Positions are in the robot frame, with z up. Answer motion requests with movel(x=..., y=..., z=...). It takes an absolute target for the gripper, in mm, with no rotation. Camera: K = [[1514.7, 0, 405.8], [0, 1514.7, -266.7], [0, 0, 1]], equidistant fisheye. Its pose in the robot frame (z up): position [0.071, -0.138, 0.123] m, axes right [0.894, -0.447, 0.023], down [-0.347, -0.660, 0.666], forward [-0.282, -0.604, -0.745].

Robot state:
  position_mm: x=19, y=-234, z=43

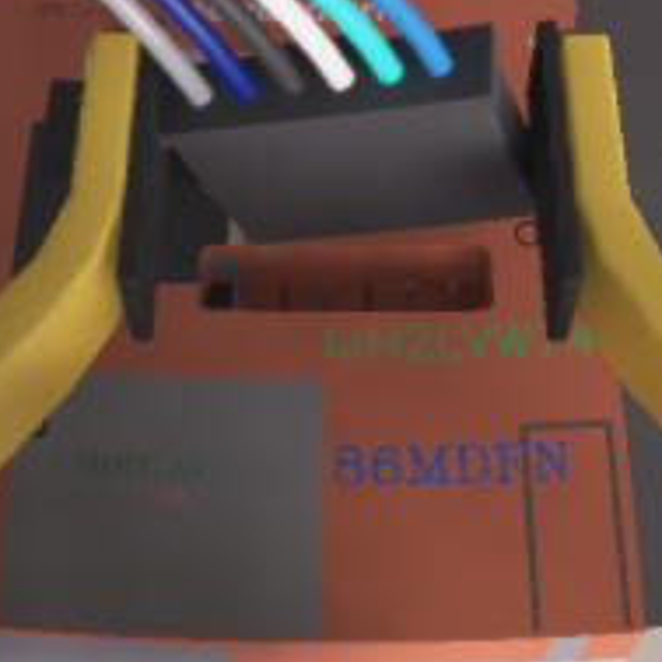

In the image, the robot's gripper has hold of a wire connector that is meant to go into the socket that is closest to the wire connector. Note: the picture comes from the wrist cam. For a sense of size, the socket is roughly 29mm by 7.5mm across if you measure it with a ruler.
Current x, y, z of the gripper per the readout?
x=19, y=-234, z=43
